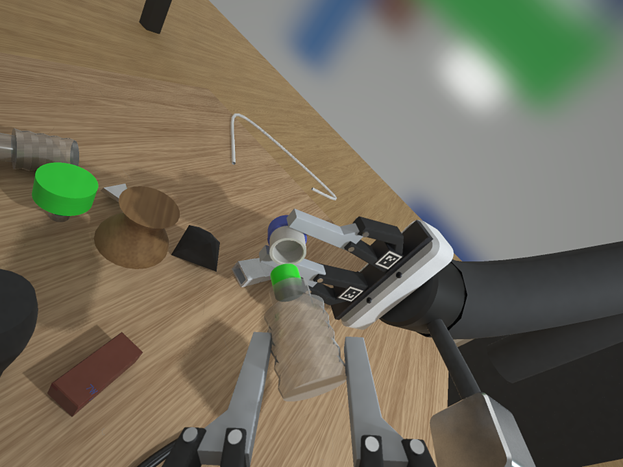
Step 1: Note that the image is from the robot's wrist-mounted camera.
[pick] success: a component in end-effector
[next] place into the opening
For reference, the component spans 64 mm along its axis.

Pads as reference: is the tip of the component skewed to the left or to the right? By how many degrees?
19 deg left
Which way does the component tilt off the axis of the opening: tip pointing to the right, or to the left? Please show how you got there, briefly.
Tip at [283, 271]
50 mm back along its center line: [307, 357]
If it were straight, that would be at [286, 350]
The difference has a component of 20.6 px to the right
At about 2.19 px/mm, that's 20.6 / 2.19 = 9.4 mm
Its back end leans asin(9.4 / 50) = 11° that way, so its tip points to the left
Final answer: Left
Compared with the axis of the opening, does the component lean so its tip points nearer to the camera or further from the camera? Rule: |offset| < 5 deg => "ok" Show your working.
If it were straight, the component would be seen about 44° from end-on
It's seen about 56° from end-on
Its back end leans 56 - 44 = 12° further from the camera, so its tip points nearer to the camera
Final answer: Nearer
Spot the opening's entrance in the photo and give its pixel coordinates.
[288, 252]
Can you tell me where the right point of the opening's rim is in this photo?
[302, 251]
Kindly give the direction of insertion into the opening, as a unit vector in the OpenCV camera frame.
[-0.10, -0.59, 0.80]
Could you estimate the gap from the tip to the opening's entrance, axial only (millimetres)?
18.1
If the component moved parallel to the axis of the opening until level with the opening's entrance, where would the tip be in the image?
[283, 251]
